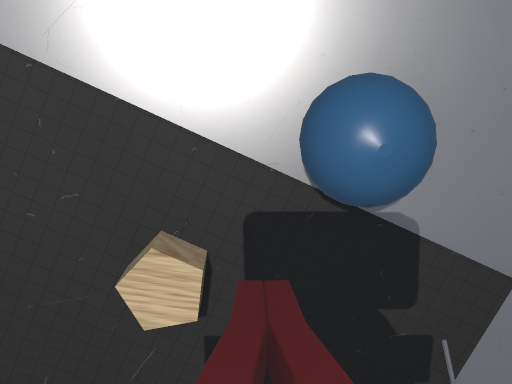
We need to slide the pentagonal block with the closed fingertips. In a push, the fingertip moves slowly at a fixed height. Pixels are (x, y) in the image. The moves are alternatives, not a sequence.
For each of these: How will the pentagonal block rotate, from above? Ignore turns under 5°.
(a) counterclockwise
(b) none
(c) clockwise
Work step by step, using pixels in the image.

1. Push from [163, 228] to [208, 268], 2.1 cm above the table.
Center of mass: [166, 280]
Looking along the push, its line passes 2.5 cm left of the center of mass.
Pushing on the left turns it clockwise.
Answer: c

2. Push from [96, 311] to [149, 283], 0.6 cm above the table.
Center of mass: [166, 280]
The line of the push goes through the center of mass.
That leaves almost no lever to turn it.
Answer: b

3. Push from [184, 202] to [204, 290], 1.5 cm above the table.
Center of mass: [166, 280]
Looking along the push, its line passes 2.0 cm left of the center of mass.
Pushing on the left turns it clockwise.
Answer: c

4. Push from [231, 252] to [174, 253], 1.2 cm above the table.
Center of mass: [166, 280]
Looking along the push, its line passes 1.5 cm right of the center of mass.
Pushing on the right turns it counterclockwise.
Answer: a

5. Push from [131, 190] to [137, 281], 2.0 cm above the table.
Center of mass: [166, 280]
Looking along the push, its line passes 1.6 cm right of the center of mass.
Pushing on the right turns it counterclockwise.
Answer: a

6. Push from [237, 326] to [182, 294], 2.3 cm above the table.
Center of mass: [166, 280]
Looking along the push, its line passes 0.1 cm right of the center of mass.
That leaves almost no lever to turn it.
Answer: b
